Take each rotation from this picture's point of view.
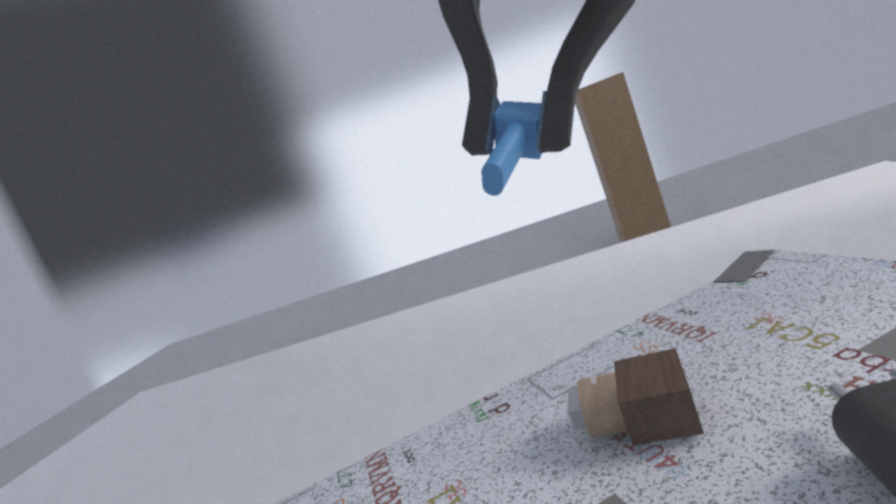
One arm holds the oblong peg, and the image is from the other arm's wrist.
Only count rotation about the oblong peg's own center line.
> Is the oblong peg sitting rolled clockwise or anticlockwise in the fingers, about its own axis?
clockwise
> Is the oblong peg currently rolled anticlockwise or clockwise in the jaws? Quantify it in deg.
clockwise, 8°
